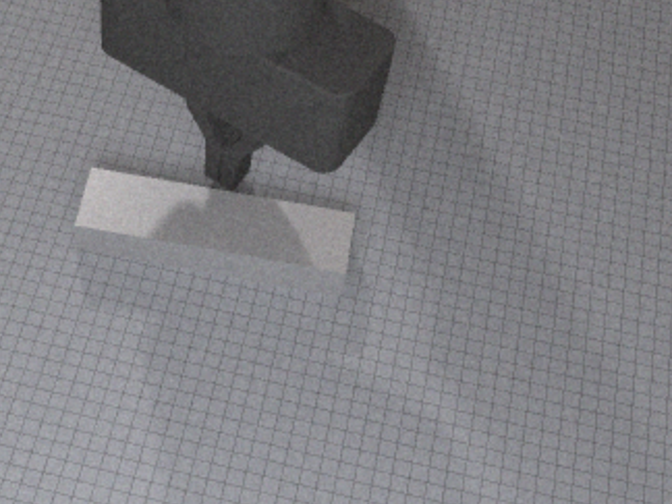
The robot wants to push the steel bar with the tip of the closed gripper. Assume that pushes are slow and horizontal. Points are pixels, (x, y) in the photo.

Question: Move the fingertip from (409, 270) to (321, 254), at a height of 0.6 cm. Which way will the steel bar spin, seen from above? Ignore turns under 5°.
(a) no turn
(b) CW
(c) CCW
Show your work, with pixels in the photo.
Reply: In the photo, it goes mostly left.
The center of mass is at (214, 231).
The push's line passes through the center of mass.
Pushing left, through the center of mass, slides it with almost no turn.
Answer: a
